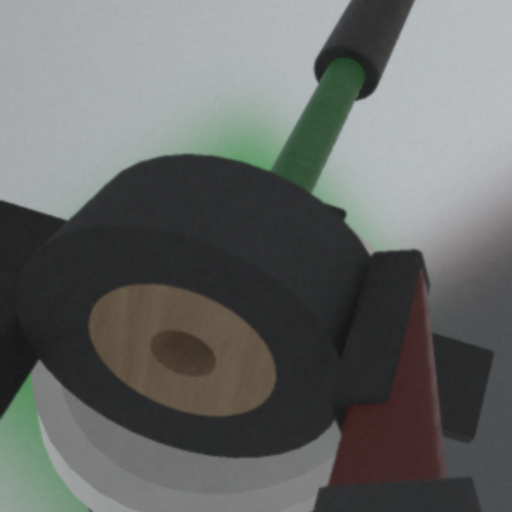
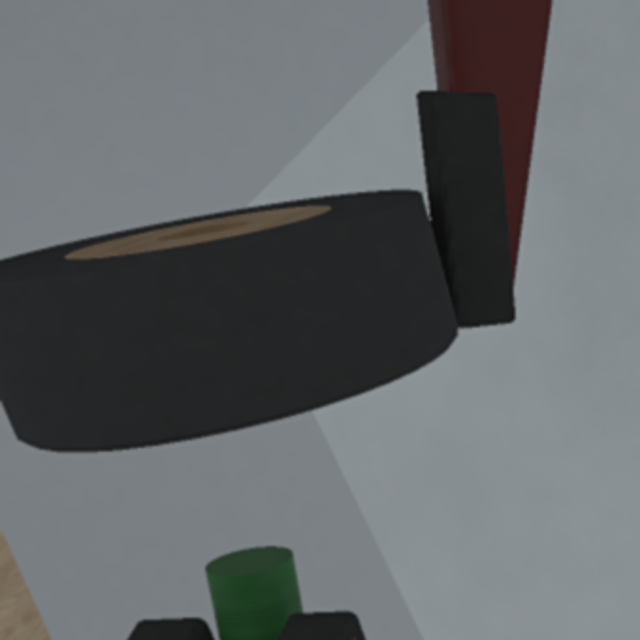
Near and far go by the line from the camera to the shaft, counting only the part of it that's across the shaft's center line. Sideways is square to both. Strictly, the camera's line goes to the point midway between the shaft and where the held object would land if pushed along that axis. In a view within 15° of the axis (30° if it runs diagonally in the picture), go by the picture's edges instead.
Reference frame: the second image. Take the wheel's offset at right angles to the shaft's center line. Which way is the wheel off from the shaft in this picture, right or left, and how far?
Right, 3.7 mm
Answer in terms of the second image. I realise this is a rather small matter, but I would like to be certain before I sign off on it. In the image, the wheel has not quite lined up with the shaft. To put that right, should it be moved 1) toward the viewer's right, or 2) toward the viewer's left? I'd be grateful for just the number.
2
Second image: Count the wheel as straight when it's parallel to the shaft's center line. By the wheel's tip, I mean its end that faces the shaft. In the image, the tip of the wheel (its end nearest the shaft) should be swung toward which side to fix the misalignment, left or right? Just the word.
left
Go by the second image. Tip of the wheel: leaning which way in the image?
Right
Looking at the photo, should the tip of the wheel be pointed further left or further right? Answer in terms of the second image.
It should be pointed further left.
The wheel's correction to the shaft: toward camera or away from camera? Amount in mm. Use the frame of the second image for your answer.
Toward camera, 6.8 mm.
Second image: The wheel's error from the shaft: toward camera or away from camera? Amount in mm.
Away from camera, 6.8 mm.
